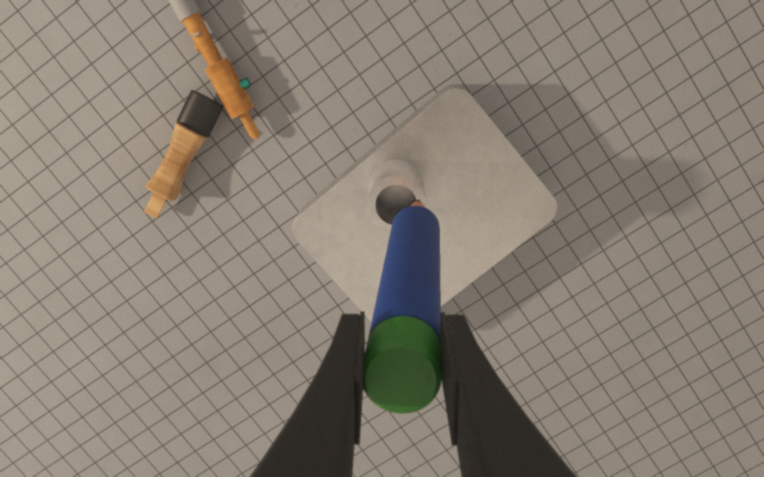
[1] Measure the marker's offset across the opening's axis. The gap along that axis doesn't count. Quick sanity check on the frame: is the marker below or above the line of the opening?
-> Above
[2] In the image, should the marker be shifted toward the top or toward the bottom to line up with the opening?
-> Toward the bottom
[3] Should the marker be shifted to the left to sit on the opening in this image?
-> Yes
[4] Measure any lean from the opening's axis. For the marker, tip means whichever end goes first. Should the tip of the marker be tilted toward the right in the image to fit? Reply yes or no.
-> no
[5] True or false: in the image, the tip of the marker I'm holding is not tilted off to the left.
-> True
